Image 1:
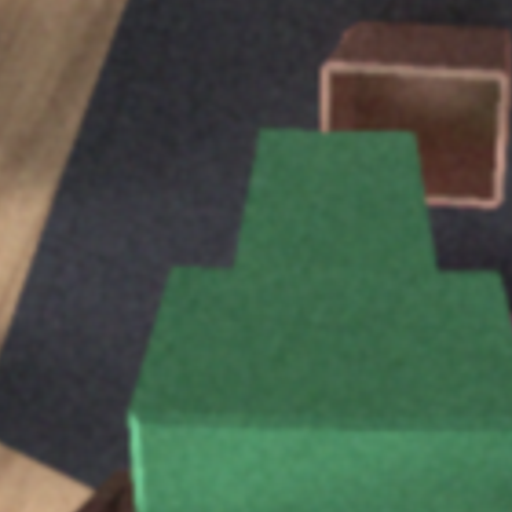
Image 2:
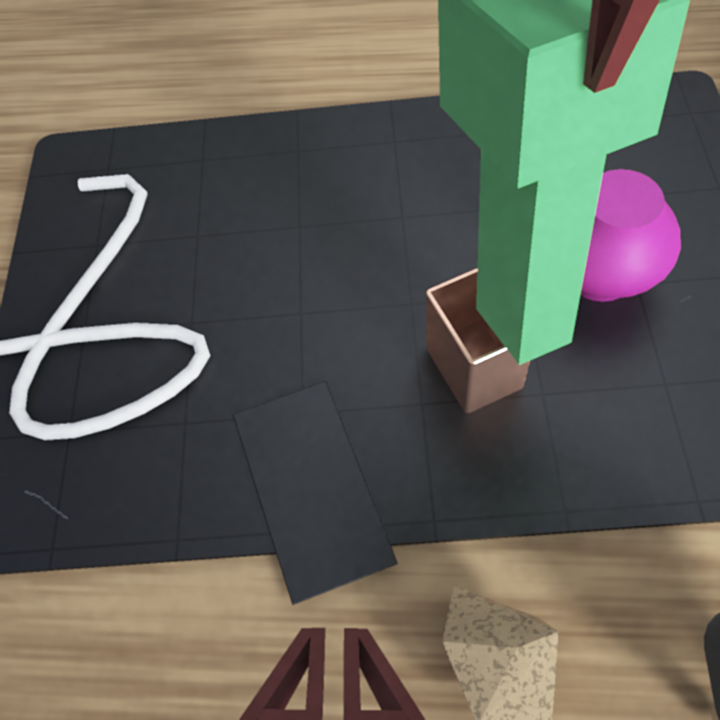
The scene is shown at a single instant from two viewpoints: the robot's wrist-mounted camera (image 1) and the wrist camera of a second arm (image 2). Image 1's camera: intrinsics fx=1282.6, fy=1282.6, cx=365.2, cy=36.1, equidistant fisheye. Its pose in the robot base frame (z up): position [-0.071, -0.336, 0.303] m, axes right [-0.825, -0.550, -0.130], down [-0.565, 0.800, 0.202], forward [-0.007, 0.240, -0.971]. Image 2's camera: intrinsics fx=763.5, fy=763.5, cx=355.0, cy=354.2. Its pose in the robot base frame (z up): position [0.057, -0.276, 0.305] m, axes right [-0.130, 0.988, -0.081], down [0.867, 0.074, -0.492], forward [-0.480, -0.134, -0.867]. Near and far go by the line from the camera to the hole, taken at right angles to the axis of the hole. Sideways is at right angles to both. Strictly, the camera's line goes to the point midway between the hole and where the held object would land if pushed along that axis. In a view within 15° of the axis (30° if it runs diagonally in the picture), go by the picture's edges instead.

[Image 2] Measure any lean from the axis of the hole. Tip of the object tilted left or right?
Right
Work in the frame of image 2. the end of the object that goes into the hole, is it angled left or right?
right
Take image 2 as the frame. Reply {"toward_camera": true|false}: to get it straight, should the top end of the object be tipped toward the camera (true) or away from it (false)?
{"toward_camera": true}
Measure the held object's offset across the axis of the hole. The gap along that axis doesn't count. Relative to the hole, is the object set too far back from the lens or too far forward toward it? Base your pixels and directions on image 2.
Too far forward toward the lens, 5.4 mm.
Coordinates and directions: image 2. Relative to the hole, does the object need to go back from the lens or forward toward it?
Back from the lens, 5.4 mm.
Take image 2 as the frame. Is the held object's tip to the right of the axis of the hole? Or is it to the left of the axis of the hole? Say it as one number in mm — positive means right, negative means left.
14.9
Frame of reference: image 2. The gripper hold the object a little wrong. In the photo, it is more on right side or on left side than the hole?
Right side
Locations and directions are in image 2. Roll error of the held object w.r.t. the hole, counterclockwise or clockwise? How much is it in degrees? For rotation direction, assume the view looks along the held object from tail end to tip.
0°
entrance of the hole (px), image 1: [412, 136]
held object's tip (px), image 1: [336, 182]
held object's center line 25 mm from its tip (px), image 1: [335, 235]
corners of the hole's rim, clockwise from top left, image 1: [329, 70], [501, 79], [494, 201], [327, 190]
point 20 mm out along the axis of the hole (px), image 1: [401, 169]
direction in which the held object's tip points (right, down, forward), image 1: [-0.02, -0.25, 0.97]
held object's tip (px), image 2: [522, 325]
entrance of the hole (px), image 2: [480, 311]
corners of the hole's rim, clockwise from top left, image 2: [429, 291], [487, 266], [532, 332], [472, 360]
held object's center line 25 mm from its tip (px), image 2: [527, 273]
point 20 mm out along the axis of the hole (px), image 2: [483, 278]
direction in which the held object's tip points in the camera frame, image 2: [0.10, 0.62, 0.78]
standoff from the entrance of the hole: 4.0 mm
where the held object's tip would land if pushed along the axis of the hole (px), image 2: [521, 331]
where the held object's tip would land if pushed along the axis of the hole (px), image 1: [339, 175]
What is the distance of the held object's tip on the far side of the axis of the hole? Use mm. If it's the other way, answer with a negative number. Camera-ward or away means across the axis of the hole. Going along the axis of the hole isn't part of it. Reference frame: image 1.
12.6
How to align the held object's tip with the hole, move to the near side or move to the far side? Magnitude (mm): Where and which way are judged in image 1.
12.6 mm to the near side
